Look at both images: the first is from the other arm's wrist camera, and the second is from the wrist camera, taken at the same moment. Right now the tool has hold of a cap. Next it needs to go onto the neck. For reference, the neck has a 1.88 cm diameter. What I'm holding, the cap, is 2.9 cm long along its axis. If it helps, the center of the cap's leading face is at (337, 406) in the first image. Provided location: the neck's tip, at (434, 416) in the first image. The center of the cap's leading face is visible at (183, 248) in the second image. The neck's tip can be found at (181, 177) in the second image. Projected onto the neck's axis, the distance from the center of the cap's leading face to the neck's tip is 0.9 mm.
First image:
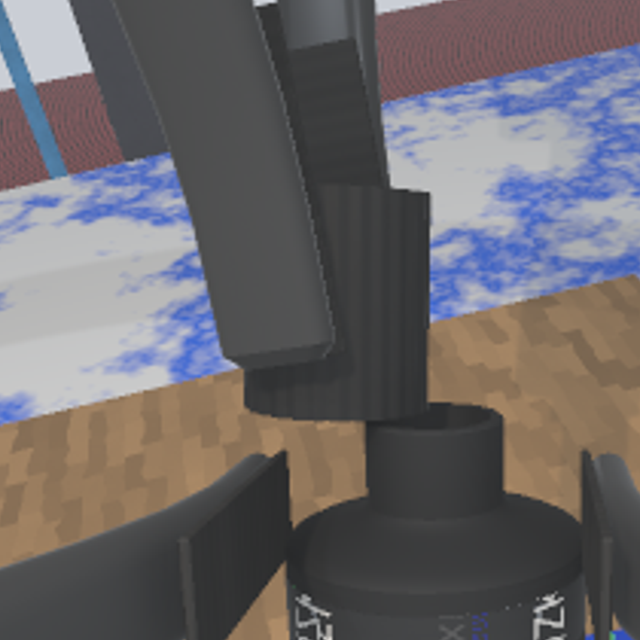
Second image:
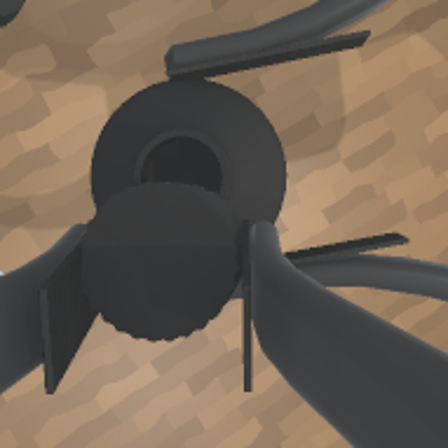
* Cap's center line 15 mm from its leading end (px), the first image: (337, 295)
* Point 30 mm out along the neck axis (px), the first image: (428, 185)
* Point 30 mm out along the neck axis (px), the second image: (164, 178)
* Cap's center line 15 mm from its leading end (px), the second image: (171, 255)
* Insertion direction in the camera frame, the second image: [0.02, -0.06, 1.00]
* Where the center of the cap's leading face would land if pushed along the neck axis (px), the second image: (183, 248)
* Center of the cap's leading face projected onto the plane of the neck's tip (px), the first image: (338, 412)

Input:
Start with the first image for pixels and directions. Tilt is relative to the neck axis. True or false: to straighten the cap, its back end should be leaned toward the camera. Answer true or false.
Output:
true

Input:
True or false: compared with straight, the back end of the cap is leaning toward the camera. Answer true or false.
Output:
false

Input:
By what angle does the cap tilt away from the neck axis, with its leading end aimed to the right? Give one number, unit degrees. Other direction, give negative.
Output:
-2.5

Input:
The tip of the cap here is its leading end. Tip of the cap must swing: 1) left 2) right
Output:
2

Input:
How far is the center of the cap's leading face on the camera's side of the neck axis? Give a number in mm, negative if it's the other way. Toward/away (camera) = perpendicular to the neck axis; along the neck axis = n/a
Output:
-4.1

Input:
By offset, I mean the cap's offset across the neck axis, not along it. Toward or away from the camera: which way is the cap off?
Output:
Away from the camera
